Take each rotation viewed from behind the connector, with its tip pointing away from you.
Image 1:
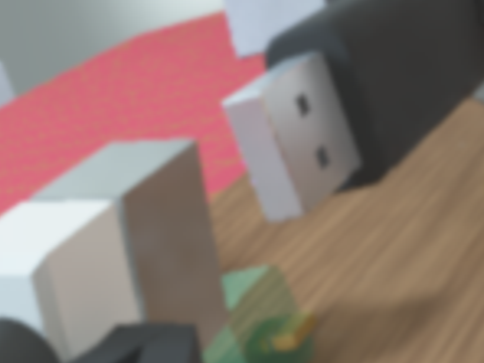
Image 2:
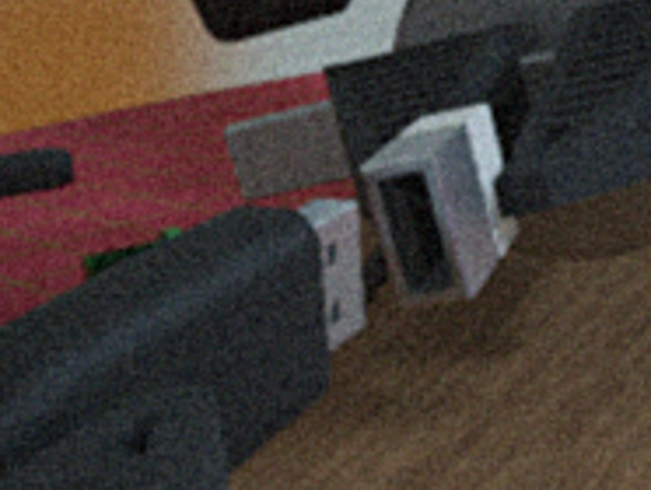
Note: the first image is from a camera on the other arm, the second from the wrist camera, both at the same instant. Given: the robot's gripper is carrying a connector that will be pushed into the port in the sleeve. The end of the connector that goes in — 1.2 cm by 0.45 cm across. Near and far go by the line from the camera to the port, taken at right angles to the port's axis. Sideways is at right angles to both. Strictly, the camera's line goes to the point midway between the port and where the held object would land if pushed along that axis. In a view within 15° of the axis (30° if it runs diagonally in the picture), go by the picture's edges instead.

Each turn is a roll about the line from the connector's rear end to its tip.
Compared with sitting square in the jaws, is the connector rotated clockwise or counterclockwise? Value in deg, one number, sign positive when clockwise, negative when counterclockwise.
4
